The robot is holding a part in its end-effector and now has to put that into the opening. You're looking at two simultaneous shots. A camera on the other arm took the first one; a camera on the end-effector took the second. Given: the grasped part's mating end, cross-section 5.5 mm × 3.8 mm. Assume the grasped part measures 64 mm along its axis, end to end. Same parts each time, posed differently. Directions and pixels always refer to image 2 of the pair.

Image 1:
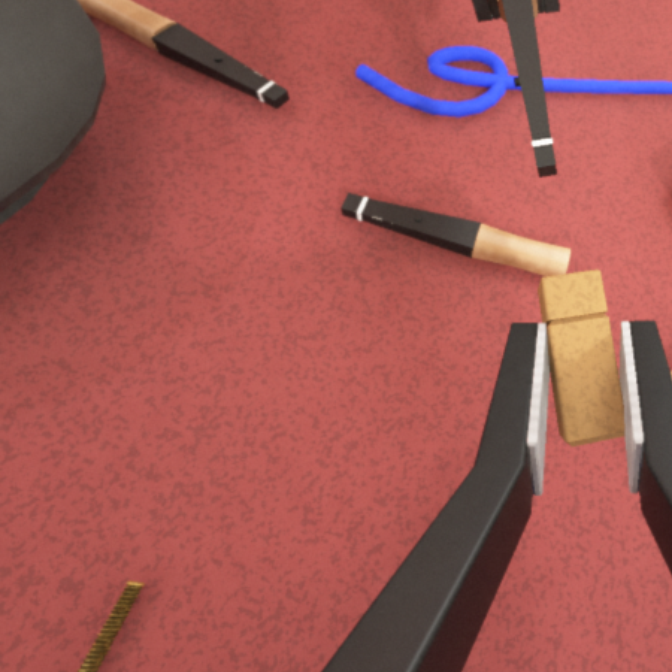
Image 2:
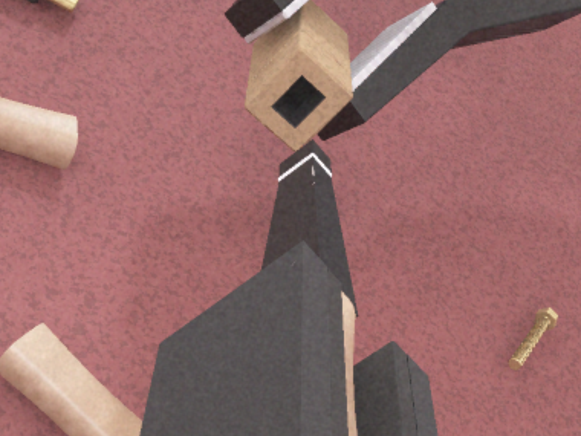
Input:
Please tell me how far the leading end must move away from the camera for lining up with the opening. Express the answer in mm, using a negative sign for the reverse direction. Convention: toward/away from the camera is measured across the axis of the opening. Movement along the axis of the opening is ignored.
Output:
0
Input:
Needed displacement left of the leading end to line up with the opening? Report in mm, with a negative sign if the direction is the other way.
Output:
1
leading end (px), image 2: (305, 161)
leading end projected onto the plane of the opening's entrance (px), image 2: (306, 99)
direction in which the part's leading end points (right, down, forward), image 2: [0.01, -0.55, 0.83]
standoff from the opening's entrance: 22 mm

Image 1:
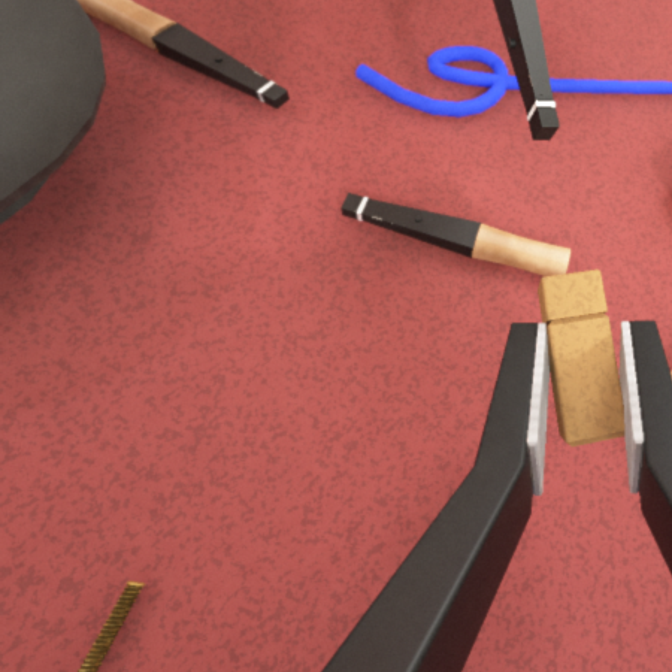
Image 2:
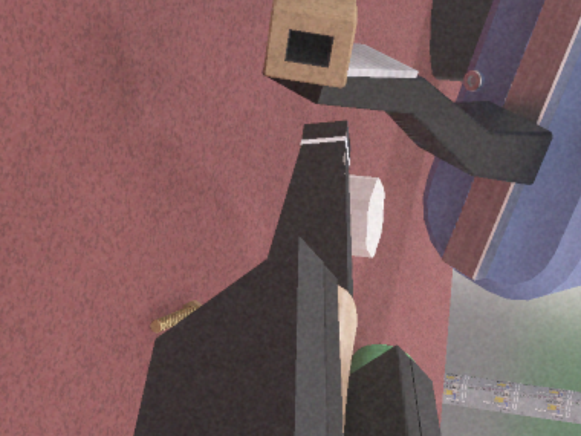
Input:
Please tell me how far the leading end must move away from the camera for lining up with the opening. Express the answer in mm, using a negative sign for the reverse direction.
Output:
0
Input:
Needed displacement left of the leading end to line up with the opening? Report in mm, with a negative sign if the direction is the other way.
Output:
3
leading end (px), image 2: (327, 134)
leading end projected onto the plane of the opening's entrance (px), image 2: (331, 51)
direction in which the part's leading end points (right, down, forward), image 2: [0.08, -0.62, 0.78]
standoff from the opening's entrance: 28 mm

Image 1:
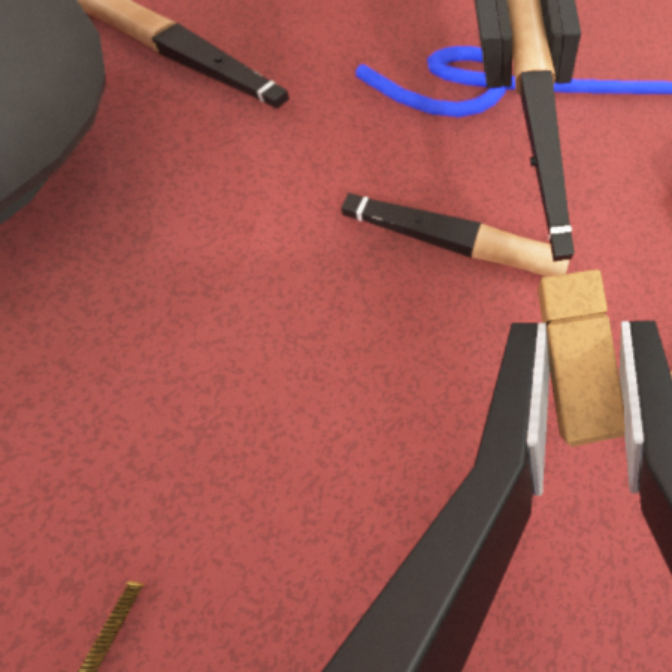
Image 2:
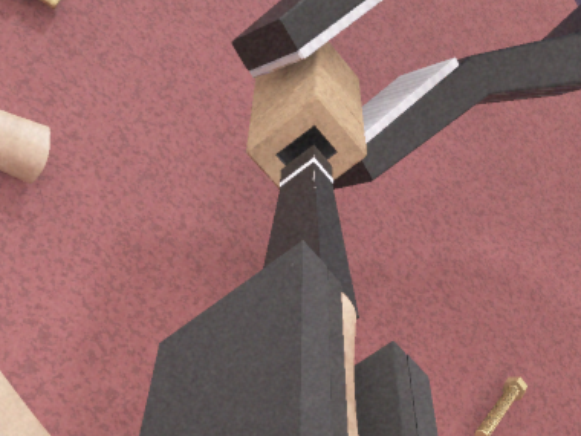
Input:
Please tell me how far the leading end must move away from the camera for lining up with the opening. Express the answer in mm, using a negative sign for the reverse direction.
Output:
0
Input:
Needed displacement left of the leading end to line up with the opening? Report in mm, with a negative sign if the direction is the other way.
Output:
0
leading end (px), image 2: (306, 166)
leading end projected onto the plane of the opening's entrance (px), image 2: (306, 153)
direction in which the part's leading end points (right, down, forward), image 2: [0.01, -0.54, 0.84]
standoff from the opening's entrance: 4 mm
